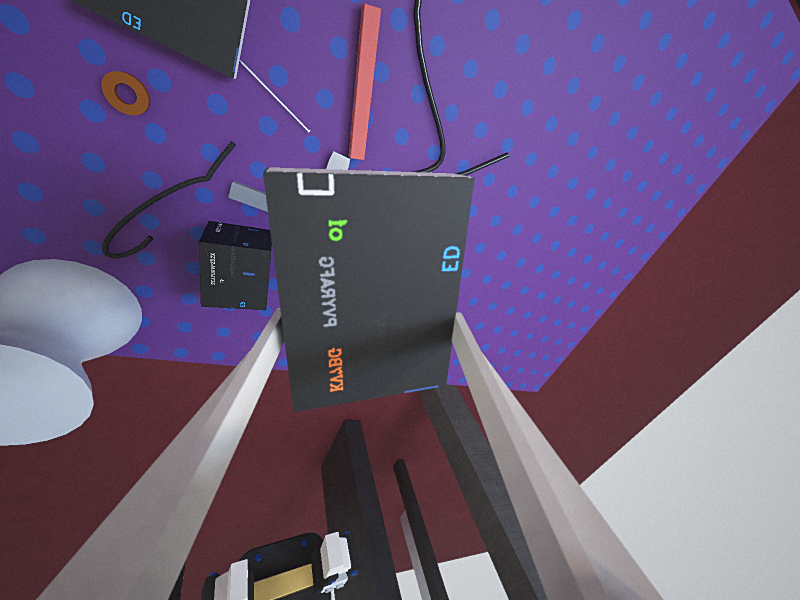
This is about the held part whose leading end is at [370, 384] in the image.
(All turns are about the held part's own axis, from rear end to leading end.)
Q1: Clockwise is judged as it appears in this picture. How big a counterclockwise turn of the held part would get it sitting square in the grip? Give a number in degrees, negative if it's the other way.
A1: -13.1
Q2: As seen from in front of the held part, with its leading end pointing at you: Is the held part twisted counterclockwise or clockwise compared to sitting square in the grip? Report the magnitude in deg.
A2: Clockwise, 13.1 deg
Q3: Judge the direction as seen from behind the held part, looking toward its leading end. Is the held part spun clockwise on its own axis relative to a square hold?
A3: No
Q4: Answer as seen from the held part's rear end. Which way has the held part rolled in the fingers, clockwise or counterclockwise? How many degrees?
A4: Counterclockwise, 13.1 deg
